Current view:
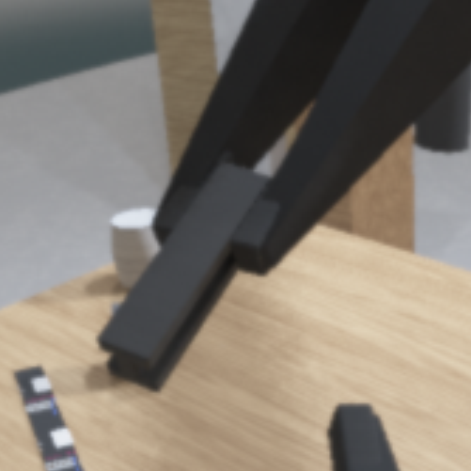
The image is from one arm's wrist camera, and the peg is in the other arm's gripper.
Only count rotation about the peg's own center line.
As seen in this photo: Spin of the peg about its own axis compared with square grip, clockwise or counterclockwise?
clockwise

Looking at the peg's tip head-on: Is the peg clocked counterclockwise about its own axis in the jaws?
no

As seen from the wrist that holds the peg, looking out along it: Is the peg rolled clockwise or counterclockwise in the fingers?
counterclockwise

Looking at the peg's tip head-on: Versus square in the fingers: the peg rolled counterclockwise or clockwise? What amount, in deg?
clockwise, 10°
